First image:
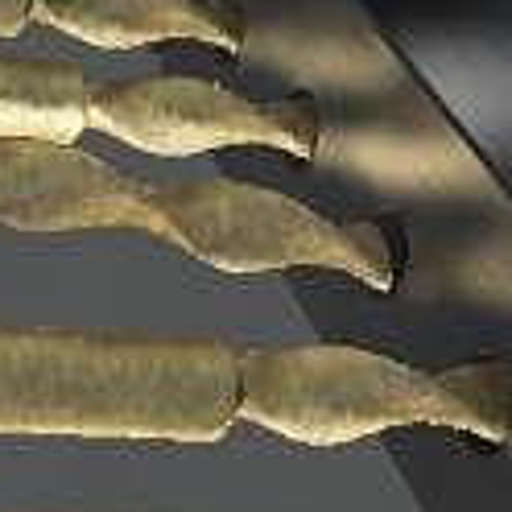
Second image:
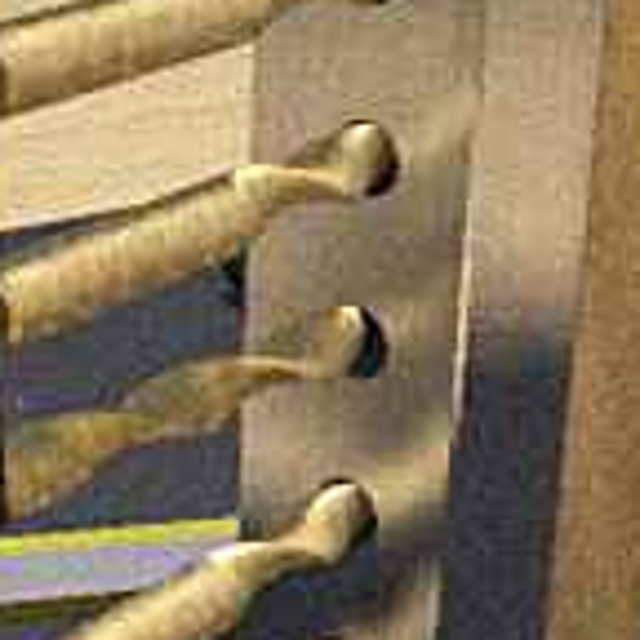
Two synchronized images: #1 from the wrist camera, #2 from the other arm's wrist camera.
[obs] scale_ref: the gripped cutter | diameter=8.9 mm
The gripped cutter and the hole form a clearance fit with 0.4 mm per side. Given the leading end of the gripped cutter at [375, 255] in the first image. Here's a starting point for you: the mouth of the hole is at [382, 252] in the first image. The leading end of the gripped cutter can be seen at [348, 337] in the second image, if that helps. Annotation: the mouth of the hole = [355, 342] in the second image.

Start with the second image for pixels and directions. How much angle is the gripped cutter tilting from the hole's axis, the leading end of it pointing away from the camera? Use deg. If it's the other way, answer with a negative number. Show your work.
Leading end at [348, 337]
50 mm back along its center line: [49, 459]
If it were straight, that would be at [88, 467]
The difference has a component of 33.0 px farther from the camera
At about 6.44 px/mm, that's 33.0 / 6.44 = 5.1 mm
Its rear end leans asin(5.1 / 50) = 6° that way, so its leading end points closer to the camera
So: -6

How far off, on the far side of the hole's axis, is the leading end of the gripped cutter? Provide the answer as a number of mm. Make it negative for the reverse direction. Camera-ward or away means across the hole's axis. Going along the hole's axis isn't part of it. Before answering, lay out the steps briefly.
The second image: leading end at [348, 337], hole at [355, 342]
The first image: leading end at [375, 255], hole at [382, 252]
Let g be the gap along the axis, d the offset away from the second image's camera, and s the offset downward in the second image
s ≈ -1.0 mm
In the second image it looks 0.5 mm out along the axis: 0.62 g + 0.78 d = 0.5
In the first image it looks 0.7 mm out along the axis: 0.85 g + 0.02 d + 0.52 s = 0.7
Solving: g = 1.4 mm, d = -0.5 mm
So: -0.5

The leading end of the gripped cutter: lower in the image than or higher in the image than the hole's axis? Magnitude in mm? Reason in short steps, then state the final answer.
Leading end at [348, 337], hole at [355, 342]
Gap along the axis ≈ 1.4 mm
Pushed straight in, it lands at [354, 334]
Its miss has a component of 7.7 px up in the image
Scale that way ≈ 8.08 px/mm
Offset = 7.7 / 8.08 = 1.0 mm
So: 1.0 mm higher

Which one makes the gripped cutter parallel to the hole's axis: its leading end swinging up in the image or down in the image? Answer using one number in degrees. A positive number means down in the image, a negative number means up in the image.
-3

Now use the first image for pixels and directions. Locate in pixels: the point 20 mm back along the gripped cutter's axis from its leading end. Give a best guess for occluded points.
[205, 220]

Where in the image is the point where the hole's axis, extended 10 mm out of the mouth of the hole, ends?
[296, 245]

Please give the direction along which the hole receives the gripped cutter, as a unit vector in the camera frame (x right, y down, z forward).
[0.93, 0.11, 0.34]

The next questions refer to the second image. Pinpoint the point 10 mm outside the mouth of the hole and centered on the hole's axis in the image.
[309, 365]

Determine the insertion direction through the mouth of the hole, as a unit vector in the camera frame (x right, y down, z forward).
[0.57, -0.33, 0.75]

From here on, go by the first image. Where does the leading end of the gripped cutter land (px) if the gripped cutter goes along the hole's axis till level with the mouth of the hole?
[387, 256]

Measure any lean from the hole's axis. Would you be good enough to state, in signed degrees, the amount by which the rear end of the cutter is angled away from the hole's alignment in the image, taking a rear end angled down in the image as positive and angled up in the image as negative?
-6°

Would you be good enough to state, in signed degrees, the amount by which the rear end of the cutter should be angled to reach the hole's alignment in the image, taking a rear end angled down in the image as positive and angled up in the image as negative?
+6°

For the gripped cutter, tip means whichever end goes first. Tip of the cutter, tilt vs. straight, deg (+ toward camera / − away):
-3°

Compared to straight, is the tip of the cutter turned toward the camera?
No
